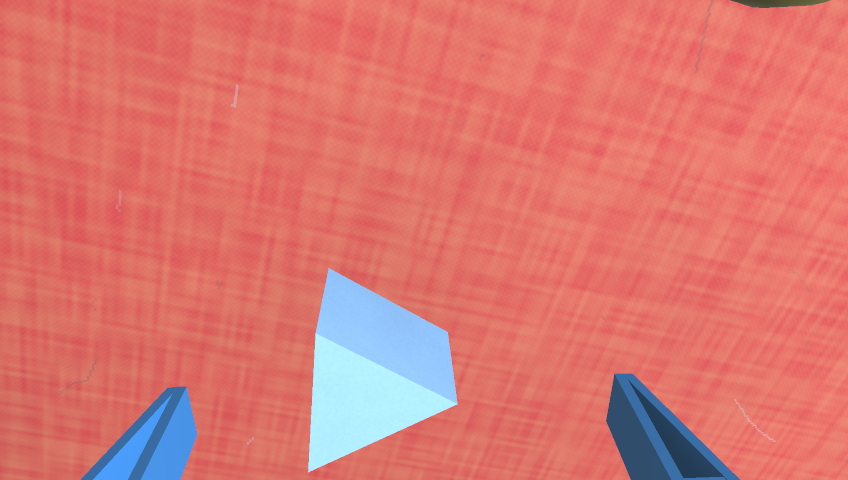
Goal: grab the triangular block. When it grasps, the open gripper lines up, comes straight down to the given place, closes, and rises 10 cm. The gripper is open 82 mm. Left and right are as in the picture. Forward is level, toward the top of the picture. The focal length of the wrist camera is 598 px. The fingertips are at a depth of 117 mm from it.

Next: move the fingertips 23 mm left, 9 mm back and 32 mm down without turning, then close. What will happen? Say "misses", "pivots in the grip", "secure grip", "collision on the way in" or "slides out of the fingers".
secure grip
